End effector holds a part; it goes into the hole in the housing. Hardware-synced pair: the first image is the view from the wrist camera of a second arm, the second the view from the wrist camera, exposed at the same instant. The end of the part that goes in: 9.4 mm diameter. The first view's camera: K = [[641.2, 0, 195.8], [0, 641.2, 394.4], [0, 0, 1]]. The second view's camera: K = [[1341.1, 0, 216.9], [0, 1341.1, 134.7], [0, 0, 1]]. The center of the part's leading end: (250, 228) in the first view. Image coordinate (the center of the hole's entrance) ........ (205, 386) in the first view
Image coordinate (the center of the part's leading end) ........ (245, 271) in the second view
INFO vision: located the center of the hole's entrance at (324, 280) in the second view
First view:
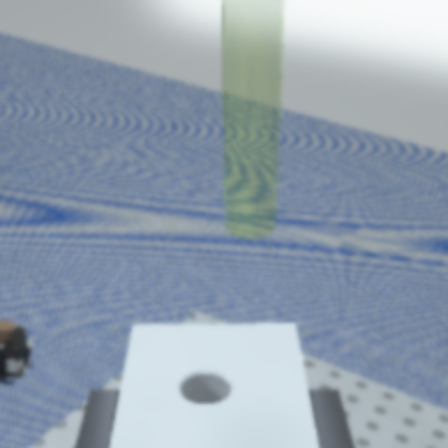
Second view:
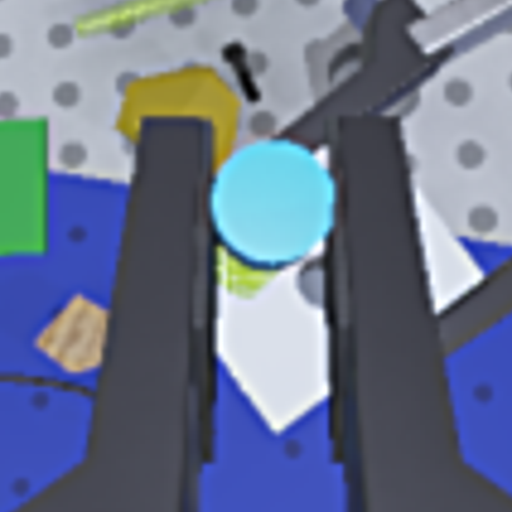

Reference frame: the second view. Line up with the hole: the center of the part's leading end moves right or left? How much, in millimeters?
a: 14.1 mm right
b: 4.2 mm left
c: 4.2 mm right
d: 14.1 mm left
a
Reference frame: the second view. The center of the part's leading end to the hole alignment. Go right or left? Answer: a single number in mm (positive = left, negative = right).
-14.1
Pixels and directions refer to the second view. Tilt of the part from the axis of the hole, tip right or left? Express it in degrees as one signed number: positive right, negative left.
-2.6
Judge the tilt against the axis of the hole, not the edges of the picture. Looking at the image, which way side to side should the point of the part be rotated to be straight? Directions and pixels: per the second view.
Right
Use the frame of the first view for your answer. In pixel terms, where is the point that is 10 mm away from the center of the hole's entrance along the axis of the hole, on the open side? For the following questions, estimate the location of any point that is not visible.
(205, 344)
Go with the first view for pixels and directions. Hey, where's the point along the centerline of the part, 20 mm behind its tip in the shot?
(251, 115)
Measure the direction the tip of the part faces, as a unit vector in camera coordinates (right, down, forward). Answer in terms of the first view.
[0.04, 0.76, 0.64]
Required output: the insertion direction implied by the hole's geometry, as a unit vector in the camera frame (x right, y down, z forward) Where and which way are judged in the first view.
[0.02, 0.79, 0.61]
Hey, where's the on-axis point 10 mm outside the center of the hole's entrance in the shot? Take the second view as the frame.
(326, 277)
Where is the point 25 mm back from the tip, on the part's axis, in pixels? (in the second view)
(250, 260)
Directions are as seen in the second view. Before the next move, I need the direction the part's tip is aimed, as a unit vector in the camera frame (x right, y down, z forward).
[-0.01, 0.17, 0.99]
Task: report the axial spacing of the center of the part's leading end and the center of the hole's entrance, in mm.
28.0
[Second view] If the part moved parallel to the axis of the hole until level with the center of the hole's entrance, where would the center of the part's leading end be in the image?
(248, 280)
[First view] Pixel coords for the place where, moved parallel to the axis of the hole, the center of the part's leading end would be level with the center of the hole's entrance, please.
(245, 354)
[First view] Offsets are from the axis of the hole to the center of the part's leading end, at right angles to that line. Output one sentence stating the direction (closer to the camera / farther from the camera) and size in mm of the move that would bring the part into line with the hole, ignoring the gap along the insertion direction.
Move it 11.5 mm closer to the camera.
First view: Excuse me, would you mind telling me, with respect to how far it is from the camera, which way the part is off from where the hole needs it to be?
Too far from the camera
